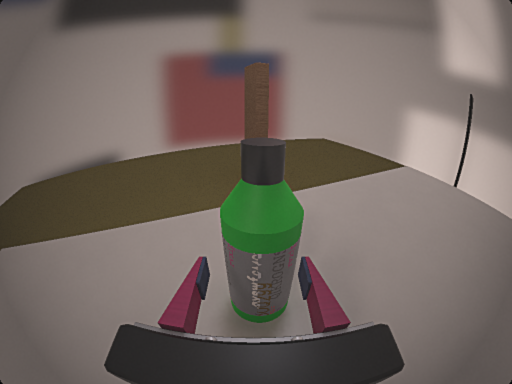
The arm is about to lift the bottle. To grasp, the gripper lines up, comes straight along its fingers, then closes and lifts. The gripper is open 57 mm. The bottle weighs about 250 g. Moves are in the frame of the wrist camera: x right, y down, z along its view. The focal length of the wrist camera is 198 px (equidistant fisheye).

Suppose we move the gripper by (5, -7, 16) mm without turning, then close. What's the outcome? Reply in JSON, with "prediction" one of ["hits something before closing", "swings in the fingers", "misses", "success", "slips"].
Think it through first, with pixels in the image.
Open fingertips: (220, 248) and (301, 248)
Their height above the table: 88 mm
Way in: clear.
The fingers overlap it by 12 mm from their tips.
They meet a corner or a slope.
That's too steep for friction to hold.
Answer: {"prediction": "slips"}

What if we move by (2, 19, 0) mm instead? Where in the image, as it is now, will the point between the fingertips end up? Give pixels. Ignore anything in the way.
(256, 293)

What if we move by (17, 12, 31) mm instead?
(275, 265)
